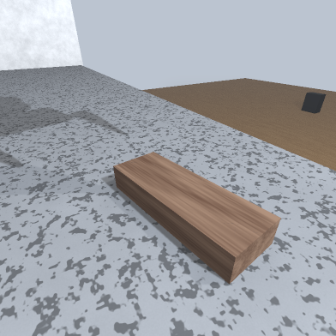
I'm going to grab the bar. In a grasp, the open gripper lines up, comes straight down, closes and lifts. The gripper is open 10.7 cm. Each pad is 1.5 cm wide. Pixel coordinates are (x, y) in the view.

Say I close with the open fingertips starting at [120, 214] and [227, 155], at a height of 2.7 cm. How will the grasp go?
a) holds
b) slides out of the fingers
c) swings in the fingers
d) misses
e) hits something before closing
d
